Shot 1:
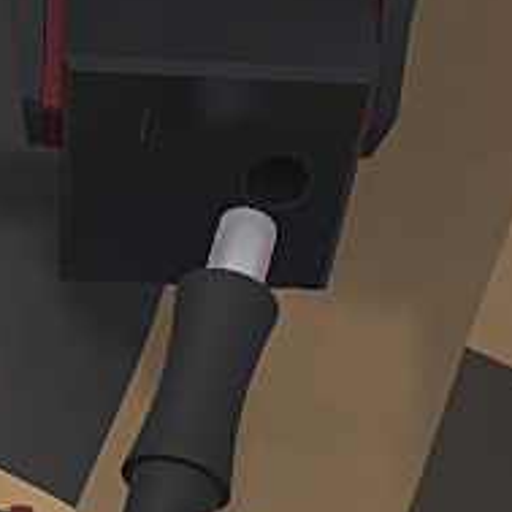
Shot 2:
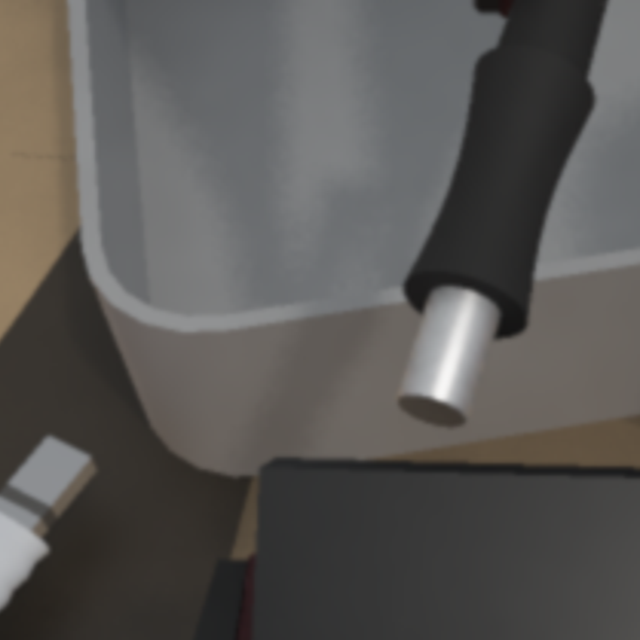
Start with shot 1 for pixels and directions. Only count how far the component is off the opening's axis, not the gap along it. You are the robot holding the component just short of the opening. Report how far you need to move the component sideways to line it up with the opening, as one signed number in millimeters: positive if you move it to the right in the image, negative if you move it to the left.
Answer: +3 mm

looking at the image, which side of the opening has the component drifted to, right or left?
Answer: left

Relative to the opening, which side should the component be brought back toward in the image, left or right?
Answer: Right

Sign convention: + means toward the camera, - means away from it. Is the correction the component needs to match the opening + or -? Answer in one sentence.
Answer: The correction is -.

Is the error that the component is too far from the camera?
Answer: No

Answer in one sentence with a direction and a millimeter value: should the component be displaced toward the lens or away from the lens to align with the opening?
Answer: It should be displaced 1 mm away from the lens.

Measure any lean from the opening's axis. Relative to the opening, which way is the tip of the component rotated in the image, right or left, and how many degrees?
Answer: Right, 15.9 degrees

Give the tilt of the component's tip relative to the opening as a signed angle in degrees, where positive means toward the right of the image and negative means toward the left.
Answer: +15.9°

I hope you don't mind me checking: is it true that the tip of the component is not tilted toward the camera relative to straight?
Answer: No
